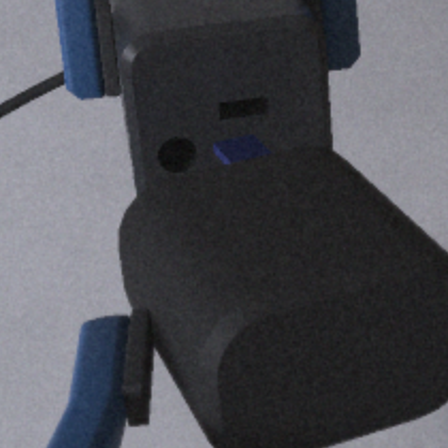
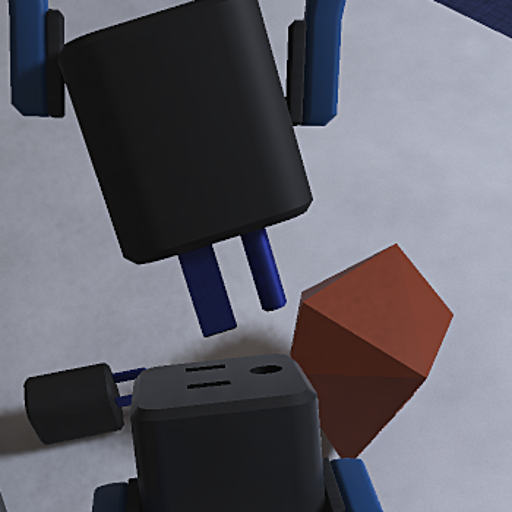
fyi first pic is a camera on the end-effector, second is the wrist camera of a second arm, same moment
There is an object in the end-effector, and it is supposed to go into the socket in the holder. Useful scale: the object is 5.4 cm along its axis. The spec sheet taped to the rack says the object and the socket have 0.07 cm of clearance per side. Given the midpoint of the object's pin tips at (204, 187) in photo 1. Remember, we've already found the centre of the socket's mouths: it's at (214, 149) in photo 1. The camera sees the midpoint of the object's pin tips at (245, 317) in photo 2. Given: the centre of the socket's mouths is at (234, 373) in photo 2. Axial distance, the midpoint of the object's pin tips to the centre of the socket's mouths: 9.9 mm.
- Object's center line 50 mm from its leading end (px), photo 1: (336, 350)
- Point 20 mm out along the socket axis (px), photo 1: (232, 205)
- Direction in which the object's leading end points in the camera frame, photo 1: [-0.39, -0.34, 0.86]
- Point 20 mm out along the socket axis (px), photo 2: (224, 265)
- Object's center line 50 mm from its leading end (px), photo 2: (161, 44)
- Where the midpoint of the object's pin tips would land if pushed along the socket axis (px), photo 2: (249, 369)
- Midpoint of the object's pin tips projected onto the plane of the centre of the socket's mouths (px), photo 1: (197, 160)
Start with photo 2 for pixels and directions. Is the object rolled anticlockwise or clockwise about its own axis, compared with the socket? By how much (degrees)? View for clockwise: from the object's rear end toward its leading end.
0°
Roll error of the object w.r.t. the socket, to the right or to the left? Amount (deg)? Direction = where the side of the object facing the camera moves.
0°
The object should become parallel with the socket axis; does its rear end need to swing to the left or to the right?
Right
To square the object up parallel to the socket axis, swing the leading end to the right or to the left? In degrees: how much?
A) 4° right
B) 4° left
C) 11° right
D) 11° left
D
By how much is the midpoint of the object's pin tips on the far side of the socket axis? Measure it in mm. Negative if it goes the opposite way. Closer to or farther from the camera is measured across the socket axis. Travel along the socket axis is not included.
2
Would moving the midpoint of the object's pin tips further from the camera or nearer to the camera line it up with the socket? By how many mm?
Nearer, 2 mm
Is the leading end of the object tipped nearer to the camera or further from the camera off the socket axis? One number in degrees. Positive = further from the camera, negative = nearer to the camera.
1
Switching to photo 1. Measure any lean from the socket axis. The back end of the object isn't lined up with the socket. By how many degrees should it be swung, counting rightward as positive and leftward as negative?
-11°
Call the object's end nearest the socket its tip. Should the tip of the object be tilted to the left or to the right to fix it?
The tip should be tilted to the right.
